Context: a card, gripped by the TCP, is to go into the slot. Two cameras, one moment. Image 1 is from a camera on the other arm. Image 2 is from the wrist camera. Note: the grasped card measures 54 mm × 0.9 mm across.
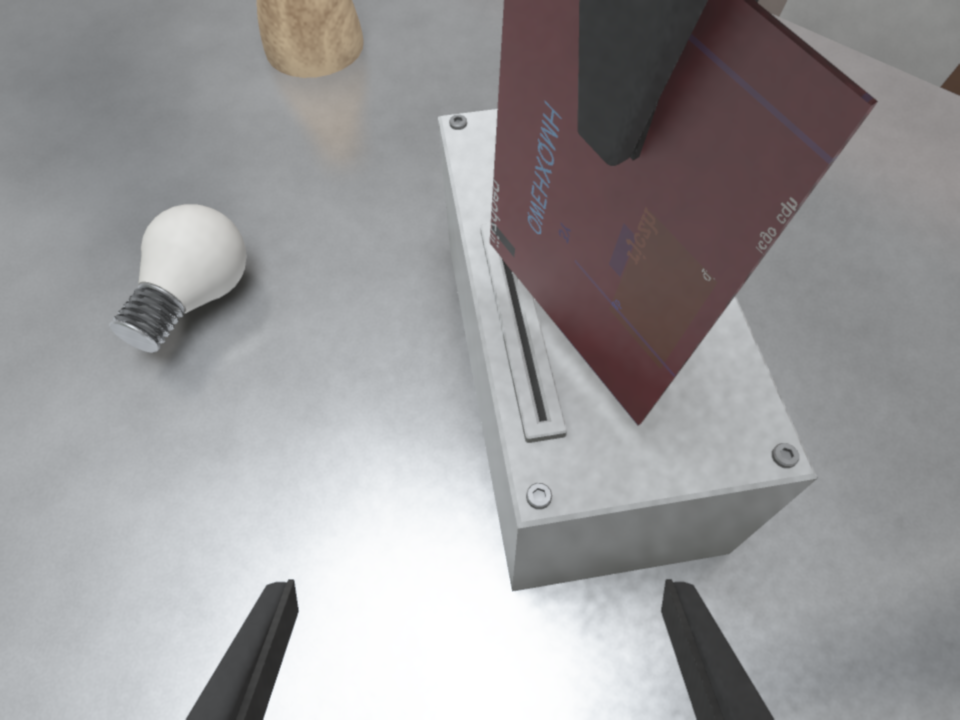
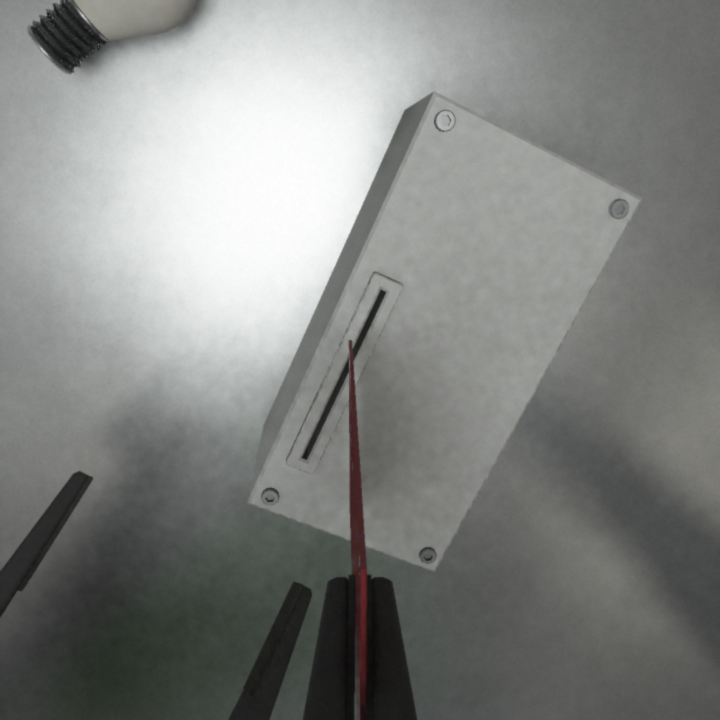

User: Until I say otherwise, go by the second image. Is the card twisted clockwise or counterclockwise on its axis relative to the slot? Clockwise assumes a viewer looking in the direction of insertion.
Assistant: Counterclockwise
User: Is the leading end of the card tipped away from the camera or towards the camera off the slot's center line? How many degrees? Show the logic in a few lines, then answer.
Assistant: If it were straight, the card would be seen about 23° from end-on
It's seen about 30° from end-on
Its tail end leans 30 - 23 = 7° away from the camera, so its leading end points towards the camera
Final answer: 7° towards
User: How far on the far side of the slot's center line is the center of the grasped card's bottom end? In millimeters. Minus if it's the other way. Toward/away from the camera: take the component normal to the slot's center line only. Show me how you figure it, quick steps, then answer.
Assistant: The second image: leading end at [350, 431], slot at [342, 378]
The first image: leading end at [560, 328], slot at [519, 317]
Let g be the gap along the axis, d the offset away from the second image's camera, and s the offset to the right in the second image
s ≈ 0.7 mm
In the second image it looks 14.6 mm out along the axis: 0.32 g + 0.95 d - 0.01 s = 14.6
In the first image it looks -2.0 mm out along the axis: 0.57 g - 0.59 d + 0.57 s = -2.0
Solving: g = 8.7 mm, d = 12.5 mm
Final answer: 12.5
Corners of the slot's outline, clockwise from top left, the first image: [496, 233], [503, 232], [547, 417], [539, 418]
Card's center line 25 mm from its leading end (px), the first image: [578, 265]
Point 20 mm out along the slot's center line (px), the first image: [522, 263]
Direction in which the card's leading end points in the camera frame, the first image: [-0.02, 0.42, 0.91]
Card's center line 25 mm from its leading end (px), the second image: [353, 482]
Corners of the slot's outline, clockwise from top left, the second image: [380, 291], [386, 294], [307, 459], [301, 457]
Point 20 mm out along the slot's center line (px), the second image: [345, 403]
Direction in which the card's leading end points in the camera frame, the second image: [-0.03, -0.40, 0.92]
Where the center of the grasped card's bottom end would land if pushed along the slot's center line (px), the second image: [349, 419]
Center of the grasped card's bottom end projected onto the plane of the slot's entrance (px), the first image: [557, 349]
